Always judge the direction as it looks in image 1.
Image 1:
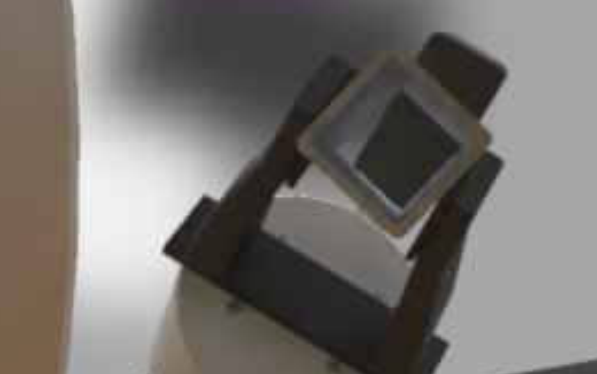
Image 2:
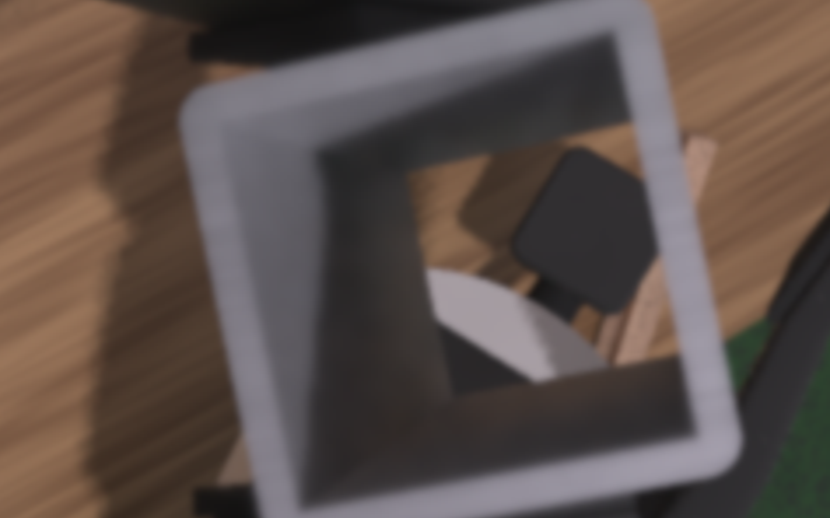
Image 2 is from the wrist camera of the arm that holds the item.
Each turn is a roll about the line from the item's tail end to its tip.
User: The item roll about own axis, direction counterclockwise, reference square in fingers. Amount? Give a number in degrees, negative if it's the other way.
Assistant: -11.5

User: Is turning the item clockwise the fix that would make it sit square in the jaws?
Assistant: no
